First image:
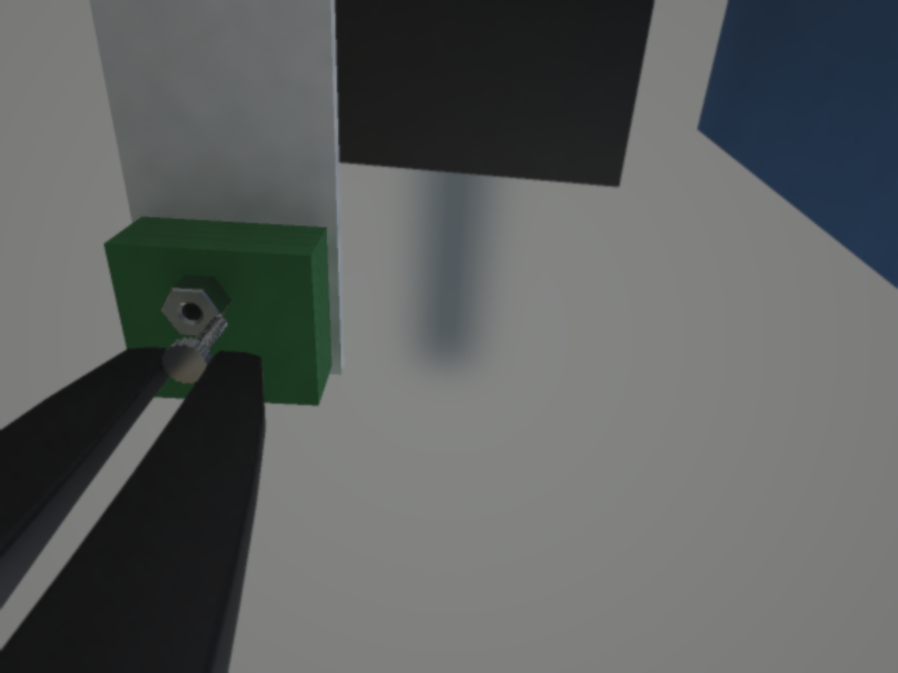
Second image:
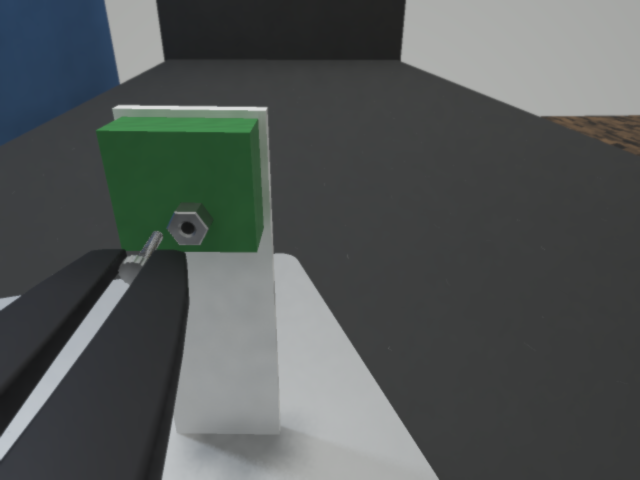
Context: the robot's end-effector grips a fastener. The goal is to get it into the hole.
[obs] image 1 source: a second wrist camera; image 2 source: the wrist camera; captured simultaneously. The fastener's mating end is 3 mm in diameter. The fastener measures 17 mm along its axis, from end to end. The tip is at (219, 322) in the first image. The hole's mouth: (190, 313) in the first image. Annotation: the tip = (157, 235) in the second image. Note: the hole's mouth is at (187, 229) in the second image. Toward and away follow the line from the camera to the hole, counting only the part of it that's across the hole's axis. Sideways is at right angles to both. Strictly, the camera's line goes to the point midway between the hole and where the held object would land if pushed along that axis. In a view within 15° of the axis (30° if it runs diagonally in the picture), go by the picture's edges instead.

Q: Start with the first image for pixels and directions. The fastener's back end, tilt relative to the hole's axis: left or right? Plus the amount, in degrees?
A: 3° left
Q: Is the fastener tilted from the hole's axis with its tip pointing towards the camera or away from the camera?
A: Away
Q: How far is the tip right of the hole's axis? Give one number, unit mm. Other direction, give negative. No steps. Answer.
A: 5.2
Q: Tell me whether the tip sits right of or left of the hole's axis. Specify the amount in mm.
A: 5.2 mm right
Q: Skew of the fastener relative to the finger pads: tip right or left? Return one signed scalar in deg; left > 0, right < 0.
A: 0
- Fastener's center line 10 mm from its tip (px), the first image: (200, 345)
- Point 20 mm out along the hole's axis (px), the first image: (145, 368)
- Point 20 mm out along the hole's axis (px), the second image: (163, 267)
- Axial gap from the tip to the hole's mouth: 3.5 mm
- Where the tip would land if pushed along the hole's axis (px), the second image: (162, 229)
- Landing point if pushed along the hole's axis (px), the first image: (225, 314)
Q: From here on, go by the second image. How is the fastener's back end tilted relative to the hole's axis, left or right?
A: Right
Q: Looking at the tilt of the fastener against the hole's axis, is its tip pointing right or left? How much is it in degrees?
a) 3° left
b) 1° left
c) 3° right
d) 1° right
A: a
